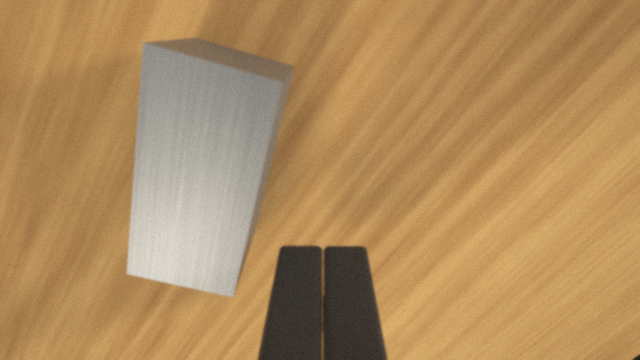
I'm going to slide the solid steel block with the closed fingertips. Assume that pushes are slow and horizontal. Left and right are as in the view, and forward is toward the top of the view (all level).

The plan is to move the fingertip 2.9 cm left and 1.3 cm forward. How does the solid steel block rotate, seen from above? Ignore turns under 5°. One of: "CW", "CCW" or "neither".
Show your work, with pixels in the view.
The push goes from (322, 276) to (205, 233).
In the view, it goes mostly left.
The center of mass is at (214, 165). Projected to the push's height, it's at (205, 176).
The push's line passes below the center of mass.
Pushing left, below the center of mass, turns it clockwise.
Answer: CW

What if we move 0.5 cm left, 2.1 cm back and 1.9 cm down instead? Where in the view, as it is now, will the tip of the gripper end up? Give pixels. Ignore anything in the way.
(307, 290)

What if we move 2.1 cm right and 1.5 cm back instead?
(398, 320)
